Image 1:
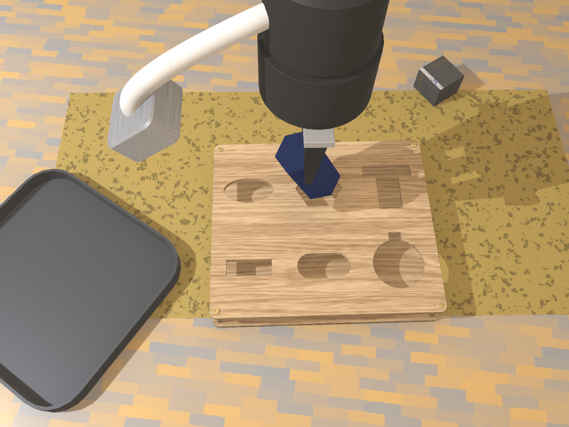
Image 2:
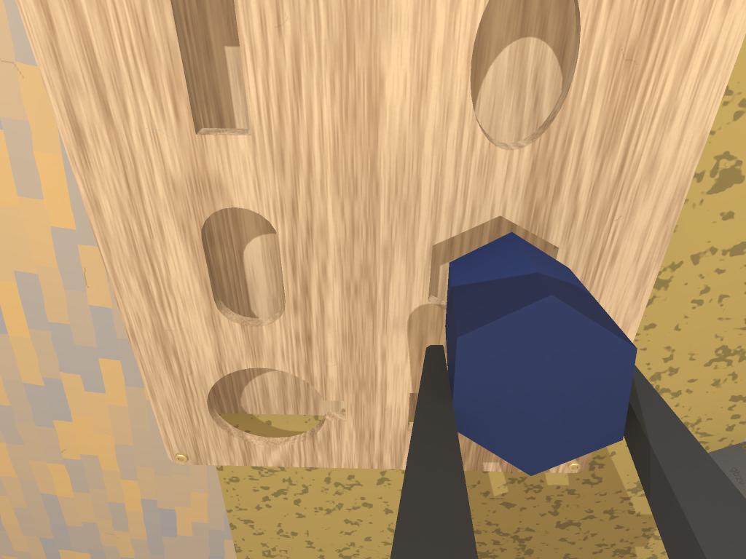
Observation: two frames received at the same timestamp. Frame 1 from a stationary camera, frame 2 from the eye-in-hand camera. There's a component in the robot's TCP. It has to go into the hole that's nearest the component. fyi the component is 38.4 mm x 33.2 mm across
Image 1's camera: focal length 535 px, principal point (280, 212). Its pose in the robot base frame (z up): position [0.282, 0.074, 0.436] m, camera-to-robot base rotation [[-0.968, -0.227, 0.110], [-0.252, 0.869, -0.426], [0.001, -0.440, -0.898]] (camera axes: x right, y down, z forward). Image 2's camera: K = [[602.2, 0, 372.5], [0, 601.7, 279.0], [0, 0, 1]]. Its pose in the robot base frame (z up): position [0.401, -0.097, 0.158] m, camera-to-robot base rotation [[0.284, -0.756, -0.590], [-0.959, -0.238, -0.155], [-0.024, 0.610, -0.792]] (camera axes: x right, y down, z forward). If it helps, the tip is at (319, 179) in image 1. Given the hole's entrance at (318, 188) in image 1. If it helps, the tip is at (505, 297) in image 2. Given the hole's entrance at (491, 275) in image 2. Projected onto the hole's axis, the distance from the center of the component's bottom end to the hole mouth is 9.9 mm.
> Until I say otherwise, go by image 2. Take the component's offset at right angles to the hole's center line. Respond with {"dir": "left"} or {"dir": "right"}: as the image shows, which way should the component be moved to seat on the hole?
{"dir": "left"}
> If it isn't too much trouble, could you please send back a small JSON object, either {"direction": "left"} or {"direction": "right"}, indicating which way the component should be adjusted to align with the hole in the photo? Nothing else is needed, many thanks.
{"direction": "left"}
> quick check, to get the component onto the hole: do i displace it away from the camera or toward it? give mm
toward the camera, 1 mm
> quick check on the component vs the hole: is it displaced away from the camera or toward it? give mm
away from the camera, 1 mm
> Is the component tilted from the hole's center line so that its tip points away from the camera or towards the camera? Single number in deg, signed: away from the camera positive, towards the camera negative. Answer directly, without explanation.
22
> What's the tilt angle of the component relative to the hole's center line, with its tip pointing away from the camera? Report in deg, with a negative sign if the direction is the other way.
22
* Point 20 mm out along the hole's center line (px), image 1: (320, 177)
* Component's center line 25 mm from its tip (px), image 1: (310, 168)
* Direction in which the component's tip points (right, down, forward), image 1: [0.36, 0.33, 0.87]
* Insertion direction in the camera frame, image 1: [0.00, 0.44, 0.90]
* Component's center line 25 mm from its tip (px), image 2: (517, 328)
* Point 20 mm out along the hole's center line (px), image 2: (500, 320)
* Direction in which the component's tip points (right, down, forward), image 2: [0.10, -0.27, 0.96]
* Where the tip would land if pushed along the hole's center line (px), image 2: (500, 276)
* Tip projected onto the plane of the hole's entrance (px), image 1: (318, 185)
